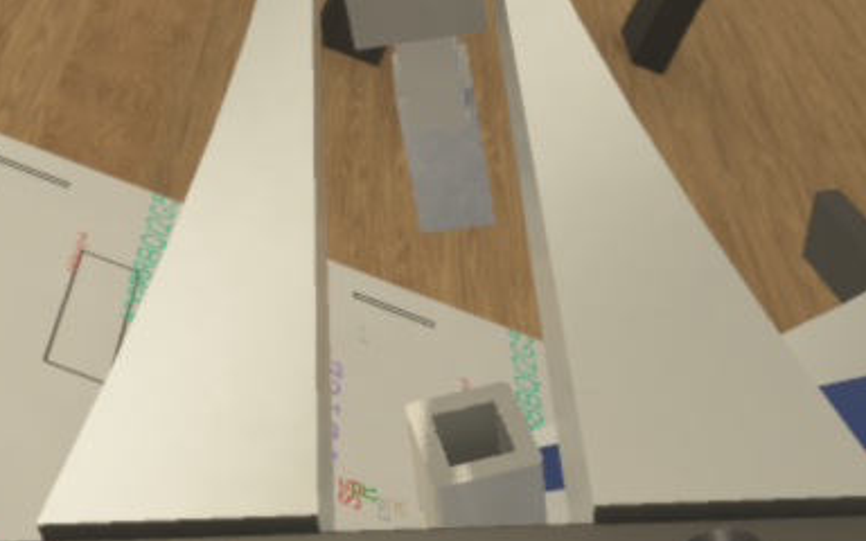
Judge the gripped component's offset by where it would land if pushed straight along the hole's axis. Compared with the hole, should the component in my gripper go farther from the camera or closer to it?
It should go farther from the camera.

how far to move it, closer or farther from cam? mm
farther, 4 mm

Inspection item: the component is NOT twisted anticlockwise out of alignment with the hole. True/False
True

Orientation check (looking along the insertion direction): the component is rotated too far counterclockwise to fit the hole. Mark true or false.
False

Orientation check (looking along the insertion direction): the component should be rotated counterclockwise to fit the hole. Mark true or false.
True

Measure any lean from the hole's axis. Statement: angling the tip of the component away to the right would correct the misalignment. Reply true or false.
false

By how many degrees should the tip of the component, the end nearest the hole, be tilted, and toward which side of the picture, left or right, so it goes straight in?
3° to the left

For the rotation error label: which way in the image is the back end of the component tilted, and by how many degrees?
Left, 3°

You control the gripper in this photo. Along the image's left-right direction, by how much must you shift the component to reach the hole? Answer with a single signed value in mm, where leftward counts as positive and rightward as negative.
+1 mm
